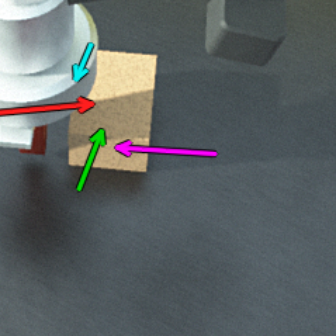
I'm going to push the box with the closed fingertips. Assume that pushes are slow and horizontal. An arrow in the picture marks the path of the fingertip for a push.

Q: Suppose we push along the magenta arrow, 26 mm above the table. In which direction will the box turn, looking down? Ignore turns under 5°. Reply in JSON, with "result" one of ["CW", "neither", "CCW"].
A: {"result": "CW"}
